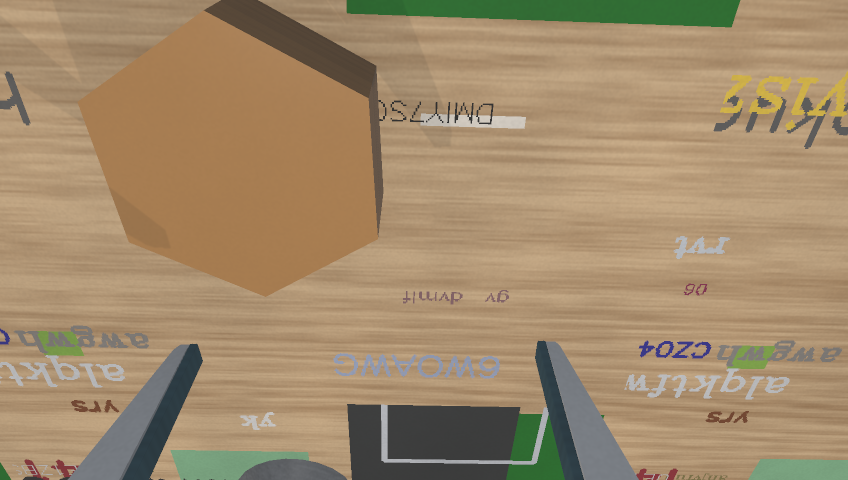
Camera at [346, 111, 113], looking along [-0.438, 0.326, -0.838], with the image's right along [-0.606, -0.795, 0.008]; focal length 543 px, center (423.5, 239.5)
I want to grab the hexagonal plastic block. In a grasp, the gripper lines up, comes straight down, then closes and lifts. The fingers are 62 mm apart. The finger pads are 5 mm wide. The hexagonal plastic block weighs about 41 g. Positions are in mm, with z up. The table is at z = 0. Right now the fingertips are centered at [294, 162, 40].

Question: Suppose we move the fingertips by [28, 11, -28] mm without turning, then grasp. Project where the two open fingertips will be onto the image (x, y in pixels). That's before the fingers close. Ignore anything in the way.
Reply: [108, 203] and [401, 201]

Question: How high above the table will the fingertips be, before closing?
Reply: 12 mm

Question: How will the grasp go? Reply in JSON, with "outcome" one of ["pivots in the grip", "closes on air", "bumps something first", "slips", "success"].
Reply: {"outcome": "success"}

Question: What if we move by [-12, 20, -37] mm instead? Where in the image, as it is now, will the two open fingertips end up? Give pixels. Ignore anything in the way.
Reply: [235, 310] and [470, 308]
